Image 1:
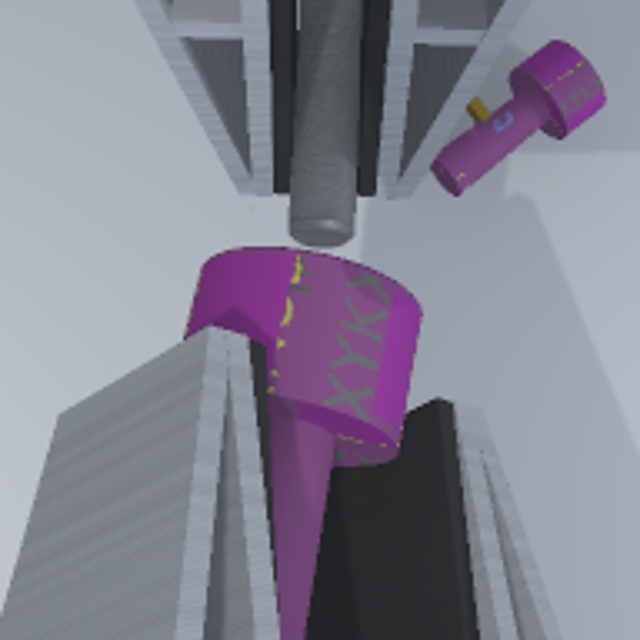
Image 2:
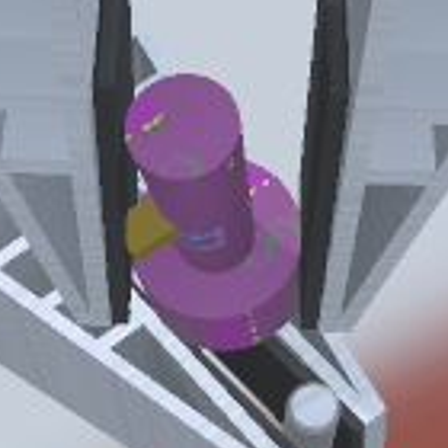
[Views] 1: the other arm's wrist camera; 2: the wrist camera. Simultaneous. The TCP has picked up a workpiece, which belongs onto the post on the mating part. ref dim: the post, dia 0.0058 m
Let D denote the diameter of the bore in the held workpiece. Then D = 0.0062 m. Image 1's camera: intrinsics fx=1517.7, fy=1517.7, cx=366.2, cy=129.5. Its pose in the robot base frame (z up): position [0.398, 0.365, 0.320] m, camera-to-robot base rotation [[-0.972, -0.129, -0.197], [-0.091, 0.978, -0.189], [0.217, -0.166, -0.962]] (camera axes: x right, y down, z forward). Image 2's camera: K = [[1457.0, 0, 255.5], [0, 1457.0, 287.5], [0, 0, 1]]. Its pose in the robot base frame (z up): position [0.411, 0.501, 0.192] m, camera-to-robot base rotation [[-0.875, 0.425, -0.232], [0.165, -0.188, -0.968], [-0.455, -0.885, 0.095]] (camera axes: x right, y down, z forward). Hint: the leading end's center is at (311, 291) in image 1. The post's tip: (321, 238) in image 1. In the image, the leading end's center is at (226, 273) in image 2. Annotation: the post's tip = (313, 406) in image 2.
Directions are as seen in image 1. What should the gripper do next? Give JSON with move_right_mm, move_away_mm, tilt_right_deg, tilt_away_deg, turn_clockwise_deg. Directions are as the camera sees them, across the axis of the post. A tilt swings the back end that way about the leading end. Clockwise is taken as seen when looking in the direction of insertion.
{"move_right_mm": 0.5, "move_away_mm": 14.3, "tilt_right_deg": 9, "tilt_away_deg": 0, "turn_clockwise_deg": 0}
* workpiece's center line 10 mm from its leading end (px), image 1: (284, 421)
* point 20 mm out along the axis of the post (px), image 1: (310, 471)
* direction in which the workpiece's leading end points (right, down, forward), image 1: [0.18, -0.88, 0.44]
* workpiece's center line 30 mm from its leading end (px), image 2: (189, 150)
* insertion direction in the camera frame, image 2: [-0.04, 0.42, 0.91]
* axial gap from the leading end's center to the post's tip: 10.1 mm
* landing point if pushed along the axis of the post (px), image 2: (224, 312)
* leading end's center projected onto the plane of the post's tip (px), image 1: (317, 168)
